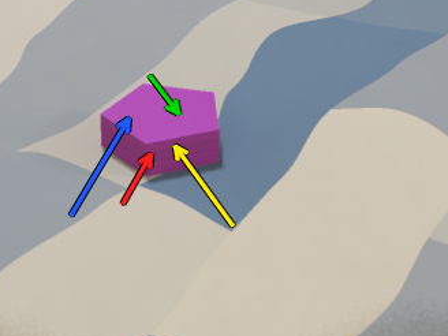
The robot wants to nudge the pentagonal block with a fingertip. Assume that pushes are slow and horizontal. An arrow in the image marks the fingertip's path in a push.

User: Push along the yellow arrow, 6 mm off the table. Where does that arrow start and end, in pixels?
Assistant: From [232, 225] to [175, 146]

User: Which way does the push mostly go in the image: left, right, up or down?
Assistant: up

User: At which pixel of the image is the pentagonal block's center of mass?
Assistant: [164, 128]

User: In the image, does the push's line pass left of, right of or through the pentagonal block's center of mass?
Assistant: Through it

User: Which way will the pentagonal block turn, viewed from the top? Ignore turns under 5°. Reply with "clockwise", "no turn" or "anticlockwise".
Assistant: no turn
